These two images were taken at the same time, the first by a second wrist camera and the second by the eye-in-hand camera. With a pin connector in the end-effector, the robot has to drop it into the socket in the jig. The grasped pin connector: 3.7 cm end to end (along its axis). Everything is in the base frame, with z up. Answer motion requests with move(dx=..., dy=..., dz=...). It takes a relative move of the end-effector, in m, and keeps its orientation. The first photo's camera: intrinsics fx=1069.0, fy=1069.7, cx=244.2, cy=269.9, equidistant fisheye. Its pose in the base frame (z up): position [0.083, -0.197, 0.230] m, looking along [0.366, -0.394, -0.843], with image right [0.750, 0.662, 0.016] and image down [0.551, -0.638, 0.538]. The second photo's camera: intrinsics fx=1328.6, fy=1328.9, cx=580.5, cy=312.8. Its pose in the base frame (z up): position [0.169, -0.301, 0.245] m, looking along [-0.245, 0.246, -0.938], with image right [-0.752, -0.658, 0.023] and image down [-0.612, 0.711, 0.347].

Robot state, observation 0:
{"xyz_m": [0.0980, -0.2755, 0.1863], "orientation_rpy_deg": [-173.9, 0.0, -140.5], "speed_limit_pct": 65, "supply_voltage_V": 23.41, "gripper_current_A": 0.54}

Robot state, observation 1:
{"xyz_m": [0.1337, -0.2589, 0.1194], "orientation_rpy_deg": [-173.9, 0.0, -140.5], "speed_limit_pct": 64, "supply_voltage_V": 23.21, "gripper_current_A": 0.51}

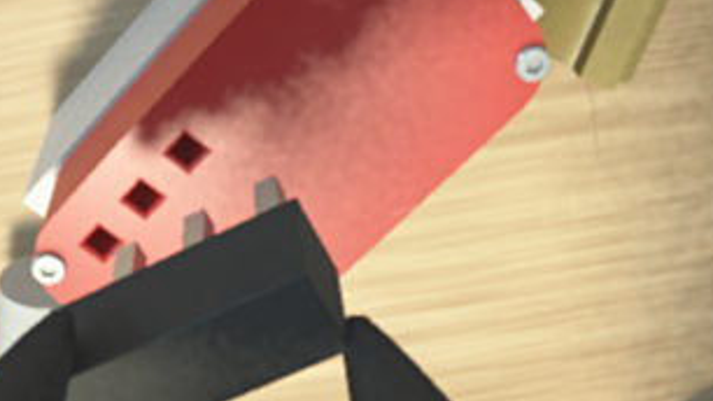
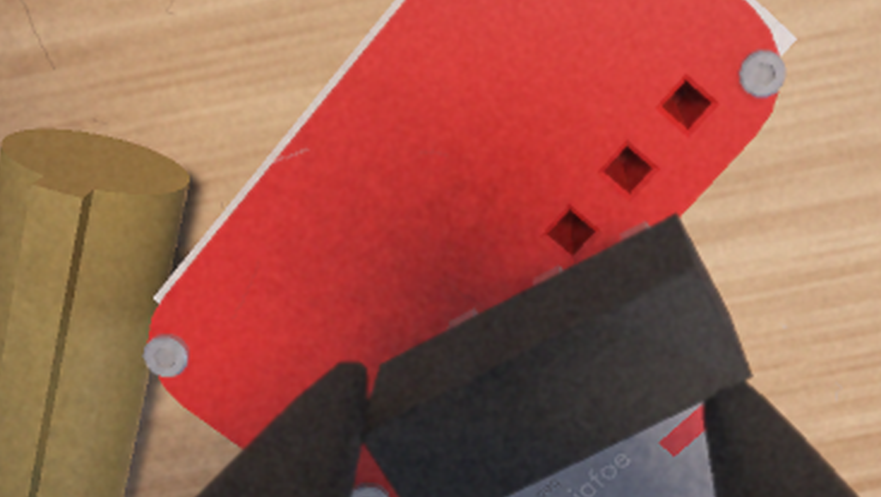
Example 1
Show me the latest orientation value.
[-173.9, 0.0, -140.5]
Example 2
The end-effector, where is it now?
[0.1337, -0.2589, 0.1194]
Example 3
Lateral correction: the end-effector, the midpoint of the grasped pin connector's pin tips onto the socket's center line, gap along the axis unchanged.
move(dx=-0.0023, dy=-0.0133, dz=0.0000)
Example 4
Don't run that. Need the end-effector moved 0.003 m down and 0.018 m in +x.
move(dx=0.0180, dy=0.0000, dz=-0.0030)
